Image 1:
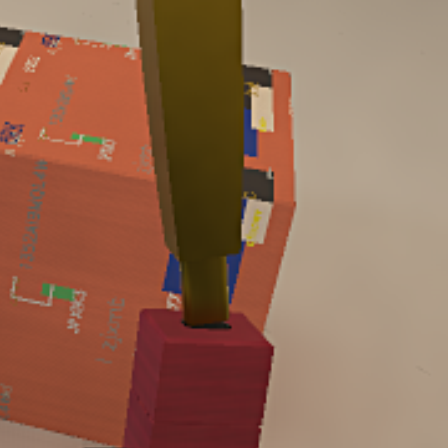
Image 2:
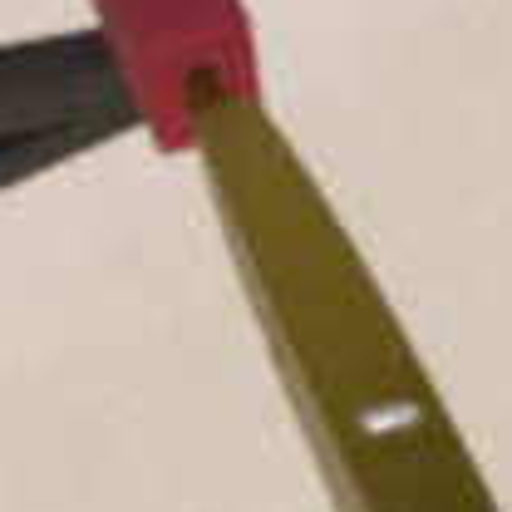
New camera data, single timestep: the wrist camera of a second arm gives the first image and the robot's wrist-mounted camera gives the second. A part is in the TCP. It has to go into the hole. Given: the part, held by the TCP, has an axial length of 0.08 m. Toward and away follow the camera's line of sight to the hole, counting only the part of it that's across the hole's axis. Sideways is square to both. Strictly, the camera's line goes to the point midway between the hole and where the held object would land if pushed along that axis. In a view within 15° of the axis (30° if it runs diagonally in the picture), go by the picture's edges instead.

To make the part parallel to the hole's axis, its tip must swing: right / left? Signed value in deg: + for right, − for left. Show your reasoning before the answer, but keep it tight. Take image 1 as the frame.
Tip at [206, 319]
20 mm back along its center line: [193, 112]
If it were straight, that would be at [236, 106]
The difference has a component of 41.6 px left
At about 12.07 px/mm, that's 41.6 / 12.07 = 3.4 mm
Its rear end leans asin(3.4 / 20) = 10° that way, so its tip points right
Final answer: -10

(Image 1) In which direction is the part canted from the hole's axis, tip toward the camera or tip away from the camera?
Away
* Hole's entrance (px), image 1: [205, 324]
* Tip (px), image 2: [208, 96]
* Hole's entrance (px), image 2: [206, 92]
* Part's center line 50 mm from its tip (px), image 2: [406, 494]
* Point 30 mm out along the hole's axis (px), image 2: [347, 375]
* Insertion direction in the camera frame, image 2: [-0.09, -0.55, 0.83]
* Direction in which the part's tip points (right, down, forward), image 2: [0.01, -0.39, 0.92]
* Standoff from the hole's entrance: 0.5 mm
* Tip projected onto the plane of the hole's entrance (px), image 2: [206, 92]
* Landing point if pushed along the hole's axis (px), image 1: [205, 324]
